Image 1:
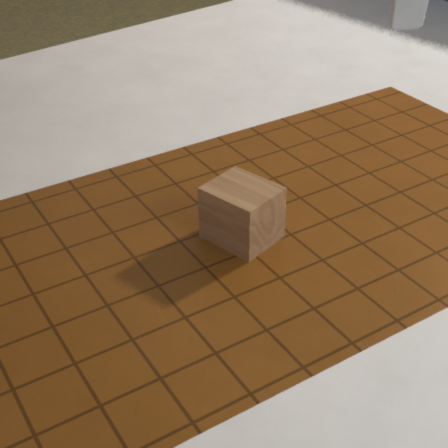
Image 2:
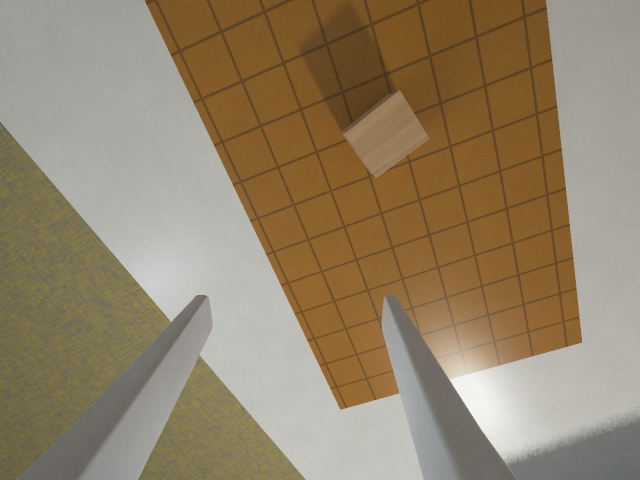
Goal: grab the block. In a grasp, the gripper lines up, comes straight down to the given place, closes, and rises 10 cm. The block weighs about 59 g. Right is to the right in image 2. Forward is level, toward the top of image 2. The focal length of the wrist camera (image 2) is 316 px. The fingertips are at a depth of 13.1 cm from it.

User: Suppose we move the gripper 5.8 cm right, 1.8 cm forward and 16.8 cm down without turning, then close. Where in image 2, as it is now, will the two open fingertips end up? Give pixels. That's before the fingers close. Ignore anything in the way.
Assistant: [334, 187] and [414, 187]

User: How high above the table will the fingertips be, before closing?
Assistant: 2.4 cm

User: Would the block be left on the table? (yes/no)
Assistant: yes

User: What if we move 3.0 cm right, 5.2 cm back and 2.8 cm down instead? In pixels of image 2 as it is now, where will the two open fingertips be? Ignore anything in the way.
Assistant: [293, 363] and [421, 363]

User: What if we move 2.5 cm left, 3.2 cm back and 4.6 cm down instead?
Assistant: [200, 314] and [322, 314]
